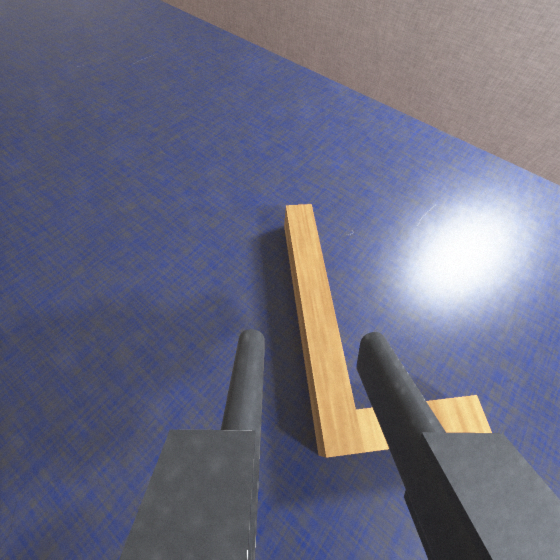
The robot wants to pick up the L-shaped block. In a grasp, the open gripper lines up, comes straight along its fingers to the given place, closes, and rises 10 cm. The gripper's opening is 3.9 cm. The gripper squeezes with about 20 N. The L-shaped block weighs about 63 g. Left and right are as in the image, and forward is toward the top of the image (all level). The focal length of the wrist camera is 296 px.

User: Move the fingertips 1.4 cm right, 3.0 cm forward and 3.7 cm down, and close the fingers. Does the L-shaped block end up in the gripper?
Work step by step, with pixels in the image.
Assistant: Open fingertips: (290, 316) and (357, 318)
Their height above the table: 3.0 cm
Way in: clear.
The fingers overlap it by 0.3 cm from their tips.
They meet a corner or a slope.
That's too steep for friction to hold.
Answer: No

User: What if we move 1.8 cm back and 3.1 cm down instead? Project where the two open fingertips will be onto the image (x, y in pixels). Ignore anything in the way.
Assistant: (263, 405) and (344, 406)

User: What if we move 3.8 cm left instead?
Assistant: (172, 349) and (267, 351)

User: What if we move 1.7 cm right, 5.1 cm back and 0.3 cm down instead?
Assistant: (311, 502) and (423, 503)

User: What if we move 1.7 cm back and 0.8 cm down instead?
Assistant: (263, 397) and (357, 398)

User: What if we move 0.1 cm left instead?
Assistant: (262, 350) and (355, 352)

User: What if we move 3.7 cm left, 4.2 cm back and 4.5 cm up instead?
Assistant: (82, 490) and (269, 491)

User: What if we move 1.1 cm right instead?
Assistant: (291, 351) and (383, 353)
